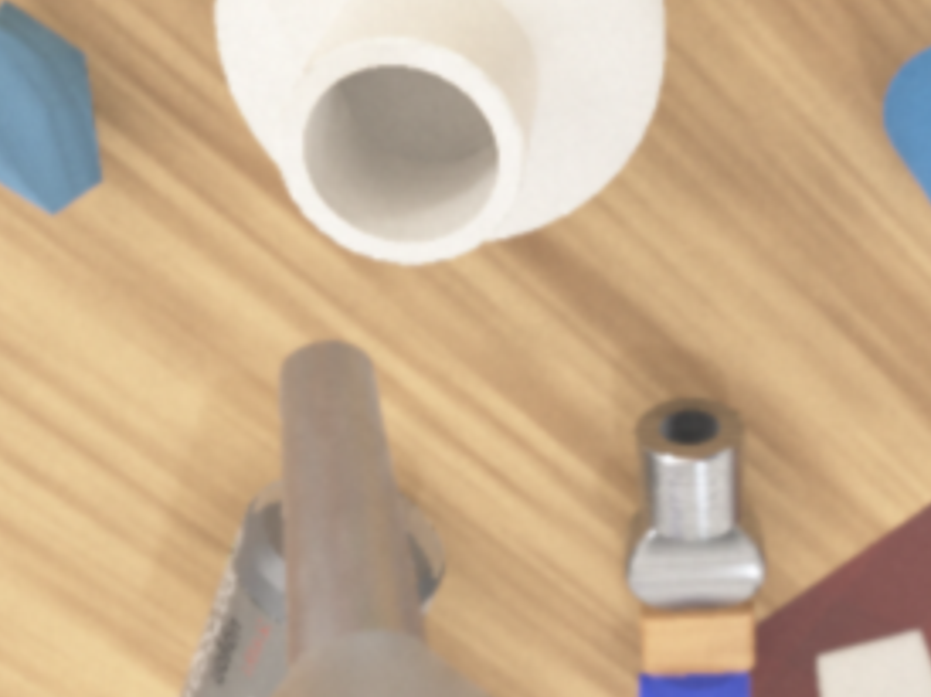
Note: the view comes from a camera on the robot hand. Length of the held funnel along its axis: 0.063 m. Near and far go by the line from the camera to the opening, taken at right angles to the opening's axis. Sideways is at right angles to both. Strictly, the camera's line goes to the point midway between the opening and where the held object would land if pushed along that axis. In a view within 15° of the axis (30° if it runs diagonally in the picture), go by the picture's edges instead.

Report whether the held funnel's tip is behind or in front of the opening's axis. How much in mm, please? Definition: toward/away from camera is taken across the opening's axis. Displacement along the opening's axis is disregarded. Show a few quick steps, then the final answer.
Tip at (326, 372), opening at (401, 157)
Gap along the axis ≈ 27.1 mm
Pushed straight in, it lands at (387, 206)
Its miss has a component of 51.1 px away from the viewer
Scale that way ≈ 10.06 px/mm
Offset = 51.1 / 10.06 = 5.1 mm
Answer: behind, 5.1 mm
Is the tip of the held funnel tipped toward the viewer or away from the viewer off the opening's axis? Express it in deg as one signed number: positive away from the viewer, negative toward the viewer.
-8
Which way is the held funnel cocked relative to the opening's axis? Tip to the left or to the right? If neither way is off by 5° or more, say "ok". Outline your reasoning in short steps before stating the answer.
Tip at (326, 372)
20 mm back along its center line: (353, 604)
If it were straight, that would be at (259, 556)
The difference has a component of 106.7 px to the right
At about 16.71 px/mm, that's 106.7 / 16.71 = 6.4 mm
Its tail end leans asin(6.4 / 20) = 19° that way, so its tip points to the left
Answer: left
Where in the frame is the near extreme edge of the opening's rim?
(432, 72)
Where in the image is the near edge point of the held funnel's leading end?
(340, 340)
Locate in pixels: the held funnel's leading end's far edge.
(312, 403)
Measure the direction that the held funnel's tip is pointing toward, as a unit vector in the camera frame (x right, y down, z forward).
[-0.27, -0.69, 0.68]
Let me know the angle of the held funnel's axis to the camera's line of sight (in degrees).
47°
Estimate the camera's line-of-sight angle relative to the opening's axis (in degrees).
26°
